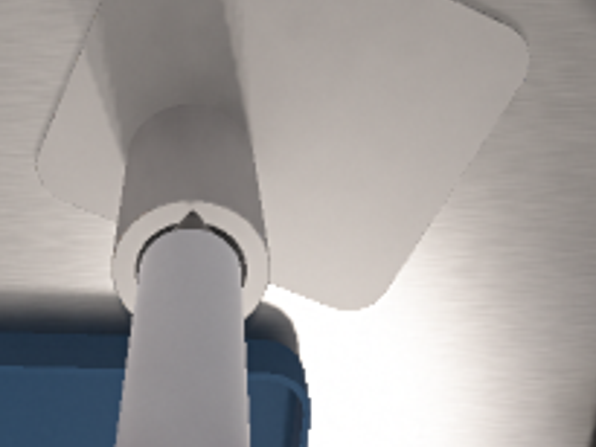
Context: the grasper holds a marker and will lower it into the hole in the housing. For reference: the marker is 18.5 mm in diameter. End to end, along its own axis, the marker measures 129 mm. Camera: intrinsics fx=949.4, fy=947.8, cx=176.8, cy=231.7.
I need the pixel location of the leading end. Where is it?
(192,214)
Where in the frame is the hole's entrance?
(191,271)
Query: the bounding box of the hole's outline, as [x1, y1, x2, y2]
[135, 221, 246, 318]
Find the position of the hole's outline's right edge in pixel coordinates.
(246,271)
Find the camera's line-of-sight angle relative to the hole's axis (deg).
30
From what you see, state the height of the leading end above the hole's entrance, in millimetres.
2.2
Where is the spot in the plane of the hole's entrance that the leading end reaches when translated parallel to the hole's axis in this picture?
(192,209)
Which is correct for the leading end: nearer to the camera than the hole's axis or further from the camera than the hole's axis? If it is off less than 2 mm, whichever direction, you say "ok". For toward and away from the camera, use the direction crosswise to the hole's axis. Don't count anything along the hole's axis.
nearer
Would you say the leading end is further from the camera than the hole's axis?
no
